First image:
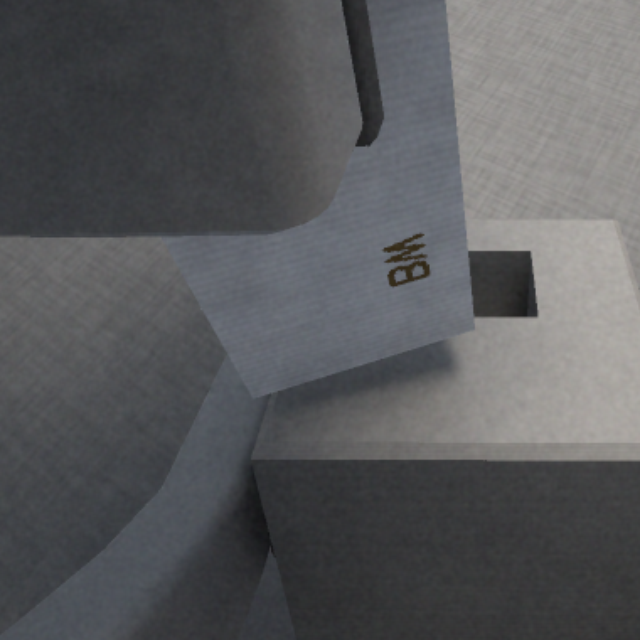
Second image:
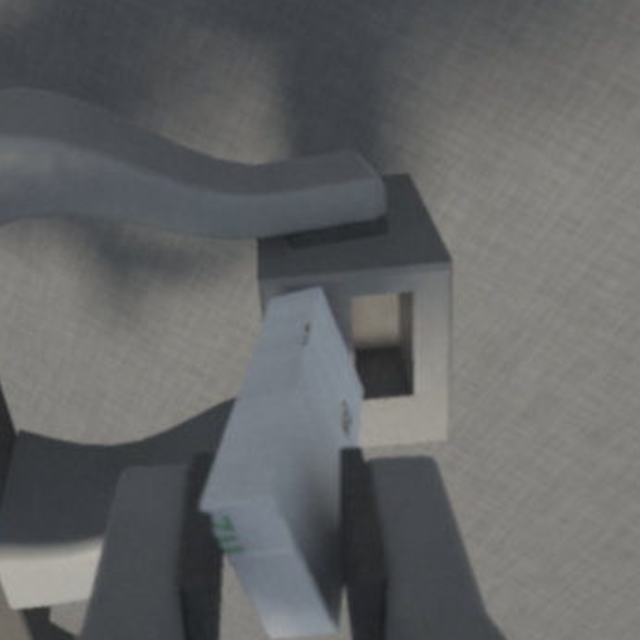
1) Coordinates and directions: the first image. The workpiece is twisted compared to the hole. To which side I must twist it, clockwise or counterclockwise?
Clockwise
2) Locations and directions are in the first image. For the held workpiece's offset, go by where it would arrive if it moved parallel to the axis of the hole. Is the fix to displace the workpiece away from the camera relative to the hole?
Yes
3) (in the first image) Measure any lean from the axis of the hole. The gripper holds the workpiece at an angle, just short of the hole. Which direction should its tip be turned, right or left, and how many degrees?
Left, 4.7 degrees
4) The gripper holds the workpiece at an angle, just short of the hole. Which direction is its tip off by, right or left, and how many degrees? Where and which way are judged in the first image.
Right, 4.7 degrees
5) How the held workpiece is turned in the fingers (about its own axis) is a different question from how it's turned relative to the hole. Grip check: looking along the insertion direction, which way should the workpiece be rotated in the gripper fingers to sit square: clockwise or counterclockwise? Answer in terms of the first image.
Clockwise
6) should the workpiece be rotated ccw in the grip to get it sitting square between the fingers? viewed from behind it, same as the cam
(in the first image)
no
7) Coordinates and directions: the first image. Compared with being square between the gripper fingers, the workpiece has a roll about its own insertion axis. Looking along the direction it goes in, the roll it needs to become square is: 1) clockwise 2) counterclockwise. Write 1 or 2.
1
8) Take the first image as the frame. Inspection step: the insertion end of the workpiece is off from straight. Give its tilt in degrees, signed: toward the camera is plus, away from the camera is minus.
-11.2°
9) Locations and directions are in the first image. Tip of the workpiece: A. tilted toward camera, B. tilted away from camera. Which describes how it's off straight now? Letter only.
B
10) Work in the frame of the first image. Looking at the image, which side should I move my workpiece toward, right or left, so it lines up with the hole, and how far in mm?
Right, 6.9 mm
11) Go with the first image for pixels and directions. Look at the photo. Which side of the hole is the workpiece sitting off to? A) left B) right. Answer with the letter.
A
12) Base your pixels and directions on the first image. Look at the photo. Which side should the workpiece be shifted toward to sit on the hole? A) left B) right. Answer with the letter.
B
